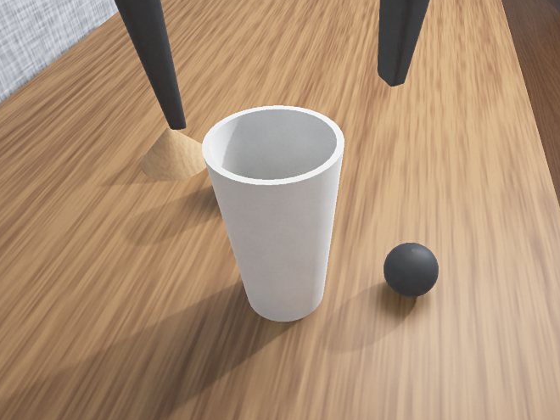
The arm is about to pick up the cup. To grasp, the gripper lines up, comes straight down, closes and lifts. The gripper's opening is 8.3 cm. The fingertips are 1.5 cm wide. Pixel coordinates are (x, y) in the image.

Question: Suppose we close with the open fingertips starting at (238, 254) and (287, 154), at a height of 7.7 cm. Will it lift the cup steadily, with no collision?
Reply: Yes.
